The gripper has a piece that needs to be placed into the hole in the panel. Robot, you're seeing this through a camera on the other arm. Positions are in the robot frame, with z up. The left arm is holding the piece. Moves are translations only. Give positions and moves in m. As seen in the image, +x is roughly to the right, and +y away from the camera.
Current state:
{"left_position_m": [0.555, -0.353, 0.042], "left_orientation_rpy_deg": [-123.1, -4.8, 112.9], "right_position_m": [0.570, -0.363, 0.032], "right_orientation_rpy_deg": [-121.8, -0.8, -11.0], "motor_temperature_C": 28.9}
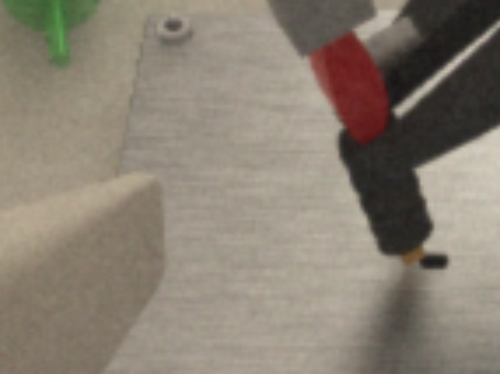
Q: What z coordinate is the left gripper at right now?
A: 0.042
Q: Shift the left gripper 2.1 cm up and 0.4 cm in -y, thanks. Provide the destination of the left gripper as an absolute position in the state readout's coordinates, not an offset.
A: [0.555, -0.357, 0.063]
